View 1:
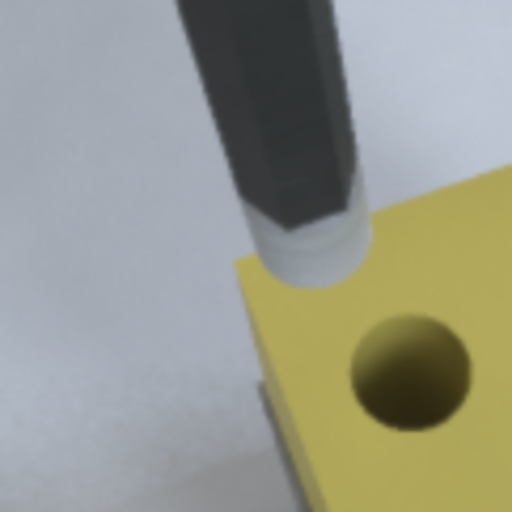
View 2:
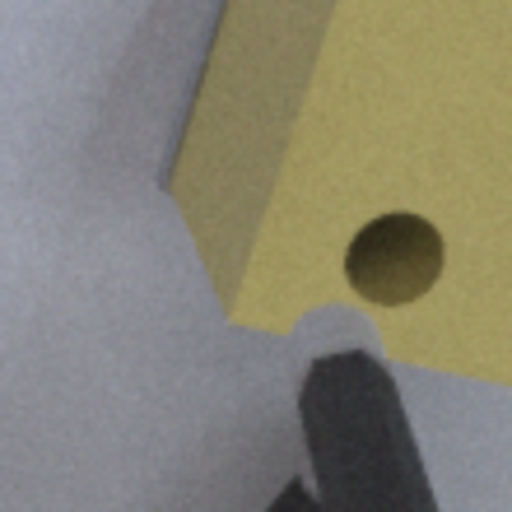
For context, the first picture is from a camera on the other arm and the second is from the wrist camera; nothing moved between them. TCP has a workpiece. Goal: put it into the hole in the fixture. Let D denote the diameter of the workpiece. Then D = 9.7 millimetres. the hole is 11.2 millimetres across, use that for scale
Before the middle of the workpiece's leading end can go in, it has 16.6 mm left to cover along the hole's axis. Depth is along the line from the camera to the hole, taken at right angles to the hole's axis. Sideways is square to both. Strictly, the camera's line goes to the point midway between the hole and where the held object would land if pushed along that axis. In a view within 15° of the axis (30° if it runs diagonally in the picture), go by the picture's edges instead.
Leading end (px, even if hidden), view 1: [313, 238]
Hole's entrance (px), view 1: [411, 372]
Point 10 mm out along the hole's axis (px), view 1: [412, 341]
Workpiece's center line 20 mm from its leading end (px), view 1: [286, 124]
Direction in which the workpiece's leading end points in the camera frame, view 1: [-0.01, 0.28, 0.96]
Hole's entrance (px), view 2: [395, 259]
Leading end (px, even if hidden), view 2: [331, 343]
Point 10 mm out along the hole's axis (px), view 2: [417, 293]
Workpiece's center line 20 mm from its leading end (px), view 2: [355, 426]
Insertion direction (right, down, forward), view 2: [-0.05, -0.43, 0.90]
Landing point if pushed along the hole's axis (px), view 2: [300, 284]
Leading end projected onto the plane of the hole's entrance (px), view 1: [321, 300]
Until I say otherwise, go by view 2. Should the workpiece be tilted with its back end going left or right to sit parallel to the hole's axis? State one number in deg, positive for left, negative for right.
-5
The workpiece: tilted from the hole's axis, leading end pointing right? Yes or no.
Yes
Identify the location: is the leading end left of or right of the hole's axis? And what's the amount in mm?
10 mm left
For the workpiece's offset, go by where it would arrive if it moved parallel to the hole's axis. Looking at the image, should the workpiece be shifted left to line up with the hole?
No
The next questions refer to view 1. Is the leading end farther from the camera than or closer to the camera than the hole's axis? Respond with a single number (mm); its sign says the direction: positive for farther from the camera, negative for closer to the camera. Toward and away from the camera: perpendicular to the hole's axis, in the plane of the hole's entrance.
7
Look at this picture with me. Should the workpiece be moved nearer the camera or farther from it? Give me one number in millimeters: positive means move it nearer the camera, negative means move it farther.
+7 mm
